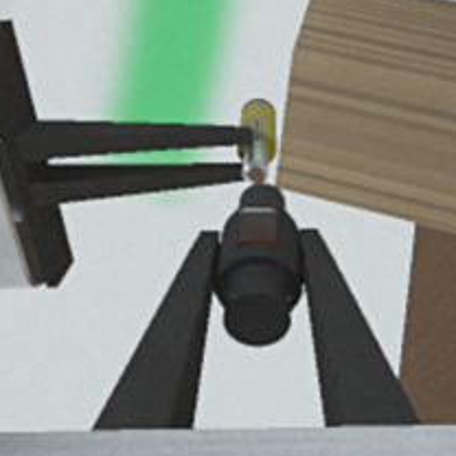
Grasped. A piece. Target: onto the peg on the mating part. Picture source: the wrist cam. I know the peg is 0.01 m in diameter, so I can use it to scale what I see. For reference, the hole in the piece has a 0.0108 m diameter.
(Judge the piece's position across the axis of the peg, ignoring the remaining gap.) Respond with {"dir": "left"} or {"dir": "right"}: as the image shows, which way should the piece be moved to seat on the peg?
{"dir": "left"}
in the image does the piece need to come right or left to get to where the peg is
left
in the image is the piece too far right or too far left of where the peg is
too far right
